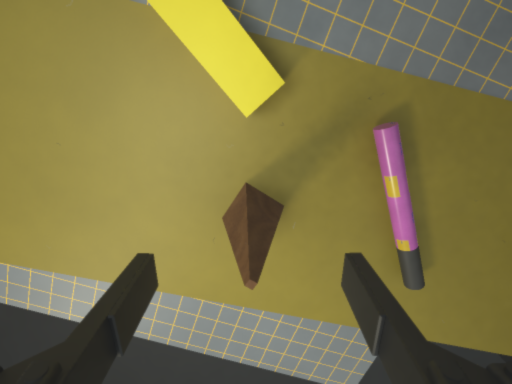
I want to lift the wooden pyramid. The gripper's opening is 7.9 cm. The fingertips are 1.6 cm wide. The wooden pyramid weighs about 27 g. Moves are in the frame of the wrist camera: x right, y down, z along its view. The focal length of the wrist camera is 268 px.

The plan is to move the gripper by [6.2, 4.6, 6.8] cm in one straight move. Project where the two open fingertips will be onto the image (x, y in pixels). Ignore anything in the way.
[285, 308] and [401, 307]

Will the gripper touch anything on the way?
No.

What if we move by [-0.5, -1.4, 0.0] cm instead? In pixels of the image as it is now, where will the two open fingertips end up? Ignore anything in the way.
[144, 236] and [330, 236]
